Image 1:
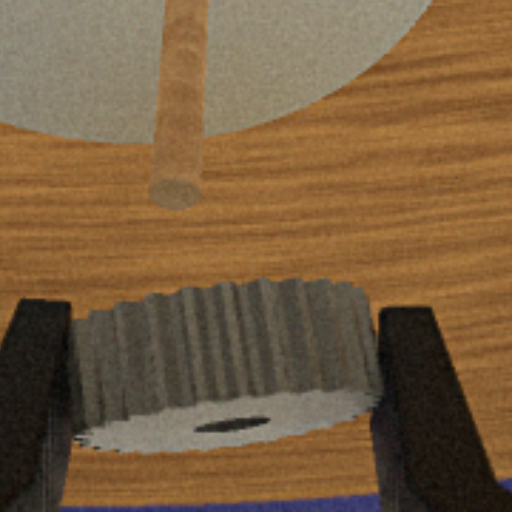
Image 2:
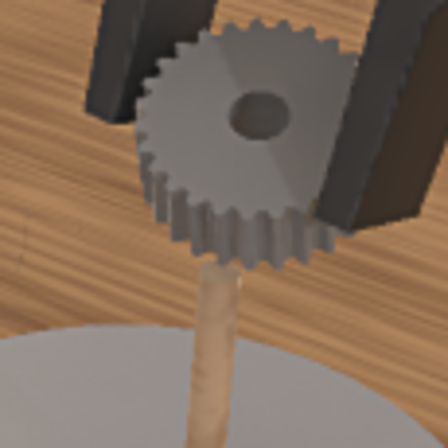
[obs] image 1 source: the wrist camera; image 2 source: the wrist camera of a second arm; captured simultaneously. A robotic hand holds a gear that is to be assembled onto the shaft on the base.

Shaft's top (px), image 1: [174, 194]
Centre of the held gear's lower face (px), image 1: [215, 321]
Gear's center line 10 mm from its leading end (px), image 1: [231, 422]
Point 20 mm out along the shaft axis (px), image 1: [164, 351]
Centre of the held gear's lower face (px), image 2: [261, 169]
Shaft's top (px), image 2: [220, 272]
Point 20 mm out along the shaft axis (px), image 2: [232, 128]
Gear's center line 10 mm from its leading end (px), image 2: [259, 117]
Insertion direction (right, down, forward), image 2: [-0.02, 0.85, 0.53]
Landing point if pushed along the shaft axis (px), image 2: [250, 286]
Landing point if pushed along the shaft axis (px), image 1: [219, 195]

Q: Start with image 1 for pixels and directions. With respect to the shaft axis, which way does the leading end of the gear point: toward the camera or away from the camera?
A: Toward

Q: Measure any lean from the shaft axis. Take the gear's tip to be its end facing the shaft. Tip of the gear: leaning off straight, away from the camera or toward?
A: Toward

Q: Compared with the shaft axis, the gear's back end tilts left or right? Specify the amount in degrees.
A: Right, 10°

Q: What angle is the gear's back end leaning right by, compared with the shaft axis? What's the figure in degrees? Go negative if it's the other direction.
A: 10

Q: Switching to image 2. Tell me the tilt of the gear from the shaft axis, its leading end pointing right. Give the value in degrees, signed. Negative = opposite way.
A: 4

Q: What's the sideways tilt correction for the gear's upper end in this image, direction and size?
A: Right, 4°
